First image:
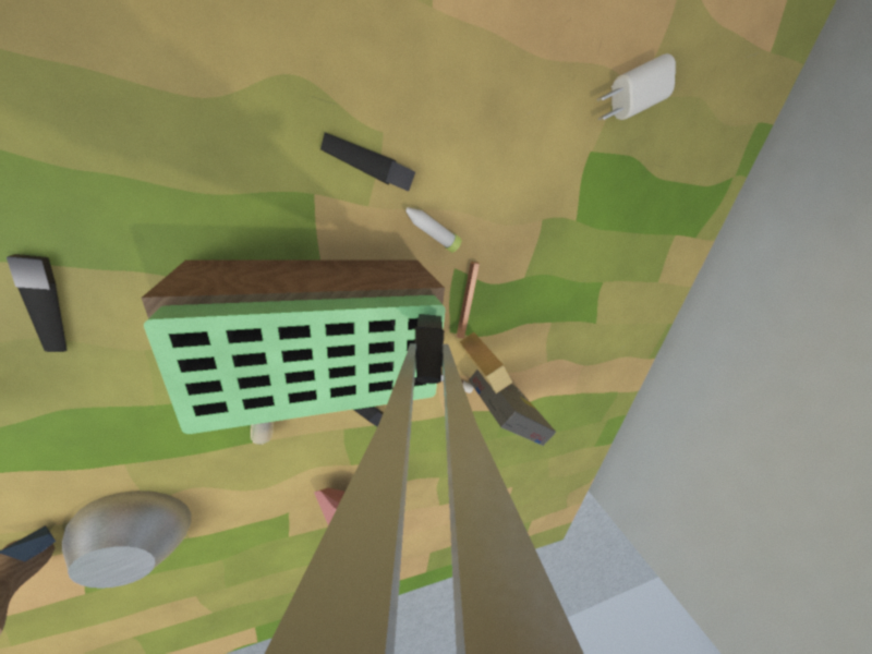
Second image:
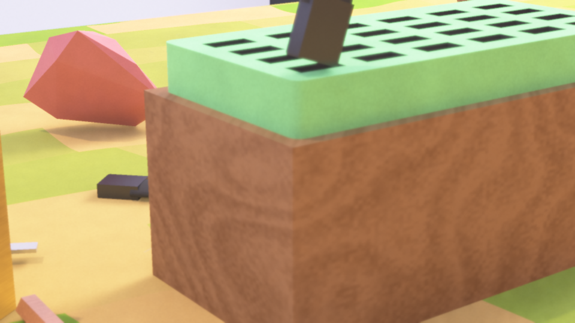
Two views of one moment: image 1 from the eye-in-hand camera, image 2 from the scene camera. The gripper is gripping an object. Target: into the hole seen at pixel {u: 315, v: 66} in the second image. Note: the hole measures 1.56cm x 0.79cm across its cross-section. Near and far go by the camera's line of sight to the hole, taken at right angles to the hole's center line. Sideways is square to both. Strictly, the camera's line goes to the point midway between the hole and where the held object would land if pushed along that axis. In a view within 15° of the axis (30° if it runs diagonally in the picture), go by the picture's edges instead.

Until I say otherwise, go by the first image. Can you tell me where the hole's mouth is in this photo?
(420, 323)

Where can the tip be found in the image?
(429, 319)

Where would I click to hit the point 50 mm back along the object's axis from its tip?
(429, 365)

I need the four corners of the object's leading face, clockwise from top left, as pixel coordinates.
(419, 313), (441, 315), (440, 324), (418, 322)

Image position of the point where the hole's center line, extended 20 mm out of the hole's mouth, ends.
(430, 339)

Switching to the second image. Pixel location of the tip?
(311, 60)

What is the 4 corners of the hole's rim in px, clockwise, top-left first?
(284, 68), (329, 60), (346, 65), (301, 73)

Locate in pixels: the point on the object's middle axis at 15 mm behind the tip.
(326, 6)

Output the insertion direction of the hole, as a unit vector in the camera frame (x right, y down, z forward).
[0.00, 0.95, 0.30]

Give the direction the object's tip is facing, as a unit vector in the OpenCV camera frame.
[-0.26, 0.96, 0.12]

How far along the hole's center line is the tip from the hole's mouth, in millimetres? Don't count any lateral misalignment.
2.9 mm

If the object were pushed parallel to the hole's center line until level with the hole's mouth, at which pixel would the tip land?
(311, 71)

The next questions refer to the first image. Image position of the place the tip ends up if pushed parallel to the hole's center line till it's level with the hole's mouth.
(428, 316)

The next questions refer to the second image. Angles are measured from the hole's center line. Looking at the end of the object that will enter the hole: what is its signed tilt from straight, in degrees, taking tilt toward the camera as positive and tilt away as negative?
11°

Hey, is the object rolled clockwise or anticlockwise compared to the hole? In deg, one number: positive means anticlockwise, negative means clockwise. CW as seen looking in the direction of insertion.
-1

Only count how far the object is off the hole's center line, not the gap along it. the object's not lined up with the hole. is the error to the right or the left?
to the left

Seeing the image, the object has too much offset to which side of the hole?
The left

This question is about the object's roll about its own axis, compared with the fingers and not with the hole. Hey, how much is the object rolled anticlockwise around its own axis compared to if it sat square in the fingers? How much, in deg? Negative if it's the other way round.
-5

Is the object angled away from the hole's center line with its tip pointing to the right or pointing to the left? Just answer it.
Left

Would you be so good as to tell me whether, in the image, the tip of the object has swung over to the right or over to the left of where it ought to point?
It has swung 15° over to the left.

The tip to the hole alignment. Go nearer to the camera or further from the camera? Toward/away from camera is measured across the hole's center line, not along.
Further

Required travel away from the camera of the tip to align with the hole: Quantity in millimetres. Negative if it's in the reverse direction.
6.0

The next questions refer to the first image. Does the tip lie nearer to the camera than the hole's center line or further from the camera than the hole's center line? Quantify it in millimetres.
Nearer, 0.9 mm

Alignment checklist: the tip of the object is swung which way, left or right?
right

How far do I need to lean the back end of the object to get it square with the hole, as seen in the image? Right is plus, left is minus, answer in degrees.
15°
